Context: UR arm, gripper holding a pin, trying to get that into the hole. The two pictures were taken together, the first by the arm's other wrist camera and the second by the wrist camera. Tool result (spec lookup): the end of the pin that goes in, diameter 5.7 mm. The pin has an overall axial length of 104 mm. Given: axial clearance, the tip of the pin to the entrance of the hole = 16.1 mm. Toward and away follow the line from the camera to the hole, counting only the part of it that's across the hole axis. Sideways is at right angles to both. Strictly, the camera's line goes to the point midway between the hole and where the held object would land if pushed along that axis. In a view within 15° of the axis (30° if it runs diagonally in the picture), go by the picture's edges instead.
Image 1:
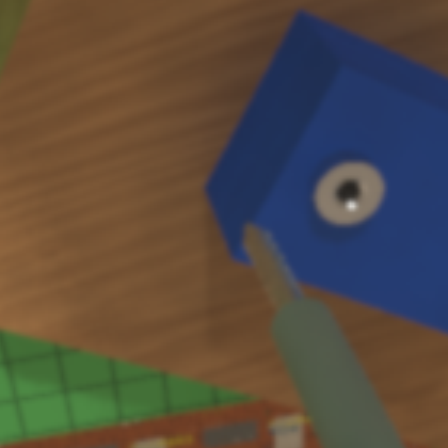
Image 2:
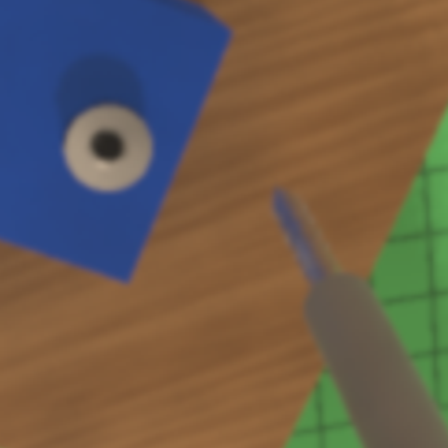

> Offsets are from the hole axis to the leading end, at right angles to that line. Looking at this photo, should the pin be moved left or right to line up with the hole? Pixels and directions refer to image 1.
It should be moved right.
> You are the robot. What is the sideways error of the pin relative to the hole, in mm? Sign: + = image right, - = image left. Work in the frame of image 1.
-22 mm
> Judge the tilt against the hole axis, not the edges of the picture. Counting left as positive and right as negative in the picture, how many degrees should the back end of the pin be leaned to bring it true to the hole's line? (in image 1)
3°
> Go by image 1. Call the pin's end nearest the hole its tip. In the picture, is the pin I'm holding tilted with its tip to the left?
Yes
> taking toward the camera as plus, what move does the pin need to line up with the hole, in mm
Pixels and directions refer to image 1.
-17 mm
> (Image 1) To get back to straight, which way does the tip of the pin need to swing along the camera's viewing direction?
Toward the camera
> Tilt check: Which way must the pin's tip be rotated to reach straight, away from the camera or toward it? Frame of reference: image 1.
The tip must be rotated 8° toward the camera.
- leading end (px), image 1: (247, 223)
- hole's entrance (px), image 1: (349, 193)
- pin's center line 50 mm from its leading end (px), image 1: (315, 352)
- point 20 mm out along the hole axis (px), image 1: (379, 244)
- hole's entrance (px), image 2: (108, 148)
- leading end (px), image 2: (276, 186)
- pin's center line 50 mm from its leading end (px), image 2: (354, 336)
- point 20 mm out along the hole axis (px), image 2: (119, 178)
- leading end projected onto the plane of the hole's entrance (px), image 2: (257, 162)
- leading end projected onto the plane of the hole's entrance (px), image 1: (229, 183)
